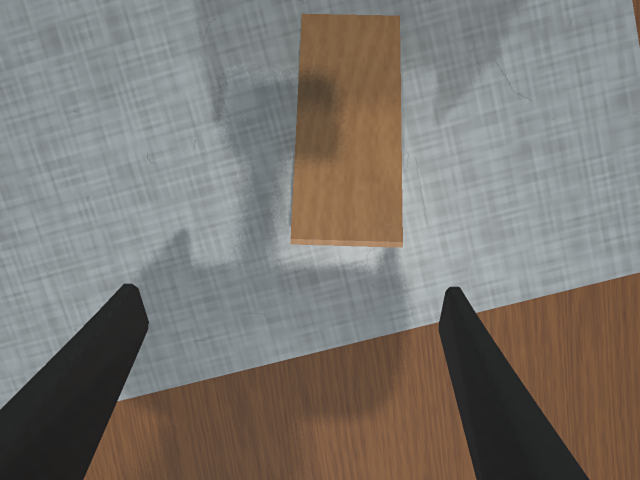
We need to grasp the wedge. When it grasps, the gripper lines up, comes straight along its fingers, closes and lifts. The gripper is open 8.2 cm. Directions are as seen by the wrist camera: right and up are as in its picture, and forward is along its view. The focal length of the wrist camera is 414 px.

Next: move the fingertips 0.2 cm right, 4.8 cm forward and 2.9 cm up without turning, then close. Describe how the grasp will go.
It's held firmly, and lifts cleanly.
